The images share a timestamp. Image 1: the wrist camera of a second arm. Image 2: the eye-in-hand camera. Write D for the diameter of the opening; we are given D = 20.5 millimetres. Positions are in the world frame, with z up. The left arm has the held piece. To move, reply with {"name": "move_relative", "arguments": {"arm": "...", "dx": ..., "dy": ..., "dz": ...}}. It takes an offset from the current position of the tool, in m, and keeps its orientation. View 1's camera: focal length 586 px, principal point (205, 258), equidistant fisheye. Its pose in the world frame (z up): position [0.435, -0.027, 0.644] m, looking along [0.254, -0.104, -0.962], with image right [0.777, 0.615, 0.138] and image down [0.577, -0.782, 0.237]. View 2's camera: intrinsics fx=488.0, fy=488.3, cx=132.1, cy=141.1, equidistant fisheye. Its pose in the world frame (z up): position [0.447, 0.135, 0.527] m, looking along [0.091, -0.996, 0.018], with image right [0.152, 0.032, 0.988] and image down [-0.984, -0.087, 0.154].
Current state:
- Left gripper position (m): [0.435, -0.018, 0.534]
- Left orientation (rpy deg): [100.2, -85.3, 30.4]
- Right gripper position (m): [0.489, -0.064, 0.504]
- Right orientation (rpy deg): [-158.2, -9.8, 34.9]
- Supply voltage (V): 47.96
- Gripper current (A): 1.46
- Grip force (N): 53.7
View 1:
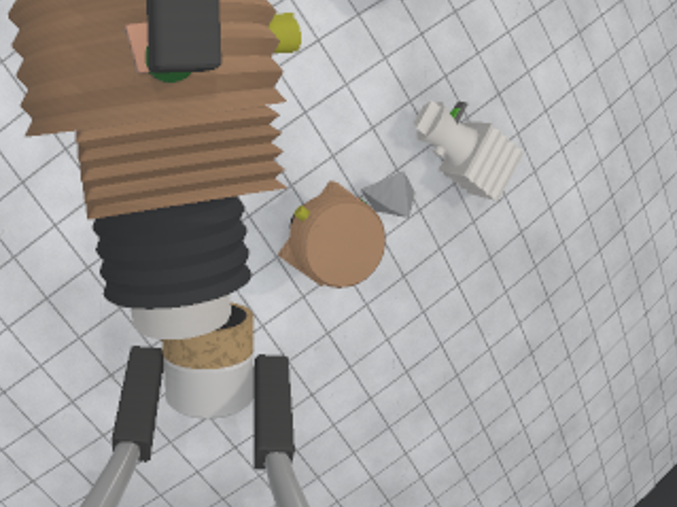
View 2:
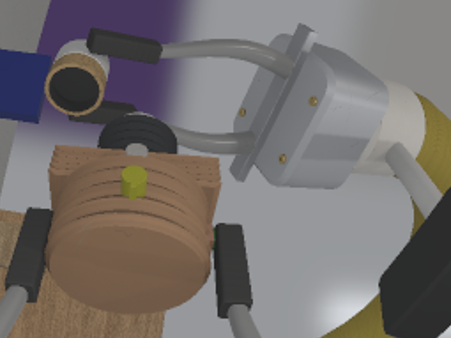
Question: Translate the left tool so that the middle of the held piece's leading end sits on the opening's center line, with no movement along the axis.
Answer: {"name": "move_relative", "arguments": {"arm": "left", "dx": 0.006, "dy": 0.006, "dz": -0.028}}

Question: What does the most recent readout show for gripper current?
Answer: 1.46 A

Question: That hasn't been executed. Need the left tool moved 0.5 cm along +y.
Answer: {"name": "move_relative", "arguments": {"arm": "left", "dx": 0.000, "dy": 0.005, "dz": 0.000}}
